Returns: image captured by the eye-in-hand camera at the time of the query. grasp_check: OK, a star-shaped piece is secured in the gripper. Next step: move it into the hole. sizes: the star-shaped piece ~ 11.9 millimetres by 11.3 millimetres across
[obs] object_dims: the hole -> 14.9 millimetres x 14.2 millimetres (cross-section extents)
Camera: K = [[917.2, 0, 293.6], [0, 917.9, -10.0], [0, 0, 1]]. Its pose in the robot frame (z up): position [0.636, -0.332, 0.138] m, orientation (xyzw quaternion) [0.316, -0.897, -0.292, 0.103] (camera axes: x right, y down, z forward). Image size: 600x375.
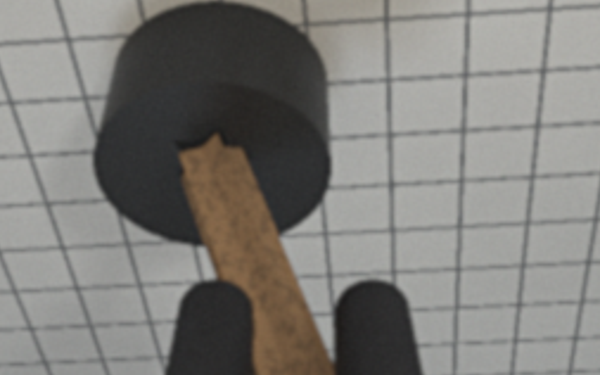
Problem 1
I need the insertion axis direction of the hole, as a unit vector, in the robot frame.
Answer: [0.00, 0.00, -1.00]
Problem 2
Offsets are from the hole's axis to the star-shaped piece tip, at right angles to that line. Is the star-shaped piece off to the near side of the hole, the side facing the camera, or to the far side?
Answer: near
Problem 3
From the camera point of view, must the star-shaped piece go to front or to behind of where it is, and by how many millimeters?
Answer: To behind, 2.2 mm
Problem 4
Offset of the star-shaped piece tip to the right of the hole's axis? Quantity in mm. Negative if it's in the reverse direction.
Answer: -0.5
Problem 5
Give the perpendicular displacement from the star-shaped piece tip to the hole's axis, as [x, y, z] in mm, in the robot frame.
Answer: [-1.6, 1.6, 0.0]
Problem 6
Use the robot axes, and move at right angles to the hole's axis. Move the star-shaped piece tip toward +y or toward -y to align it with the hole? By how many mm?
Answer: 1.6 mm +y
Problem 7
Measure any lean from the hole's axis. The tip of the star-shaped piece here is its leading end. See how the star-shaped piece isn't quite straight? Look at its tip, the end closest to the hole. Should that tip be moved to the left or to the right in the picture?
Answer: Right
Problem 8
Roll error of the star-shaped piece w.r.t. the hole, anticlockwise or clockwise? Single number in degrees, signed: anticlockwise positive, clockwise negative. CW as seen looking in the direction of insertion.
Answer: -3
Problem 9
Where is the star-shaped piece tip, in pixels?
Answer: [207, 157]
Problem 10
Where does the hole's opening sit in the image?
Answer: [210, 157]
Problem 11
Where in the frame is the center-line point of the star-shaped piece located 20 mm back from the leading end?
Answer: [243, 250]
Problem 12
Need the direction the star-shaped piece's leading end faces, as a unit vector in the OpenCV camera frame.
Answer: [-0.36, -0.62, 0.70]
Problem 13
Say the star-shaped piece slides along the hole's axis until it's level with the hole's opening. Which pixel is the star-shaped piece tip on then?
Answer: [208, 148]
